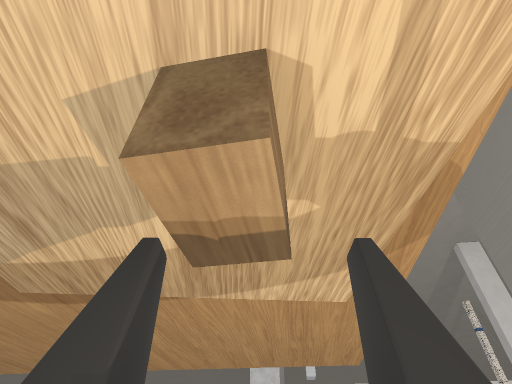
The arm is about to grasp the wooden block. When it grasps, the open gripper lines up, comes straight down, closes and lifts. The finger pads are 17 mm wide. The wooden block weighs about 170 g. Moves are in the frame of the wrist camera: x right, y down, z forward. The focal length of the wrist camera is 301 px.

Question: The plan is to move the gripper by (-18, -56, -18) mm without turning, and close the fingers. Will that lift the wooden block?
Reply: Yes

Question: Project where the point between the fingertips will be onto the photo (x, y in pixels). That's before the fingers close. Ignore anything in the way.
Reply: (209, 105)

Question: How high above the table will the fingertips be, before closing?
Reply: 47 mm

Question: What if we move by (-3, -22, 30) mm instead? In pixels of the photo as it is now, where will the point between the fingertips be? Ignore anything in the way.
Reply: (250, 196)

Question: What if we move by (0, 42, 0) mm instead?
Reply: (256, 344)
